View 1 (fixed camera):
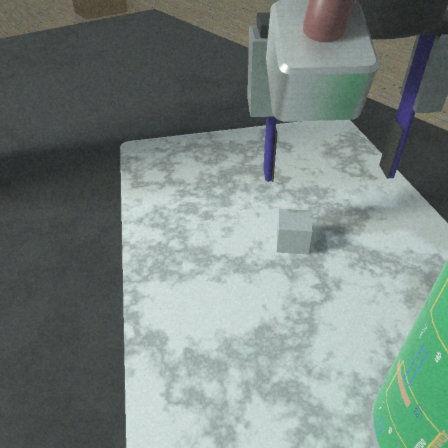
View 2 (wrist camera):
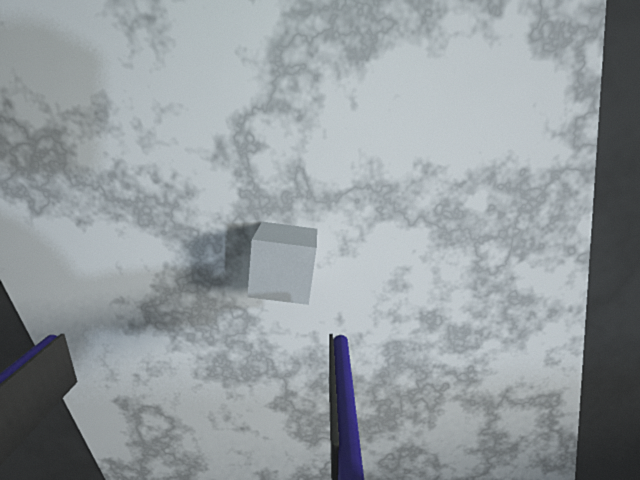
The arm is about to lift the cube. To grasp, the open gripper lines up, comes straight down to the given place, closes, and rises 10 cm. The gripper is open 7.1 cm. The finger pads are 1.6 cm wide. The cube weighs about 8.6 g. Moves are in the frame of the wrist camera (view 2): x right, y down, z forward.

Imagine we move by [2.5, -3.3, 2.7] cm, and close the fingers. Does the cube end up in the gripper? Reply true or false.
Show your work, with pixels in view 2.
Open fingertips: [197, 237] and [399, 237]
Their height above the table: 1.2 cm
Way in: clear.
The fingers overlap it by 1.0 cm from their tips.
Width at the pads: 2.2 cm
Once gripped, the pads press on it head-on.
Weight: about 8.6 g
Center of mass: [284, 261], 0.8 cm horizontally from the middle of where it's gripped
The pads can hold that.
Answer: true

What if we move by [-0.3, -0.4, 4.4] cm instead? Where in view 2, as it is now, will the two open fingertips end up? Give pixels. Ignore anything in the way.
[140, 311] and [318, 311]

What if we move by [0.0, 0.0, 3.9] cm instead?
[142, 324] and [326, 324]
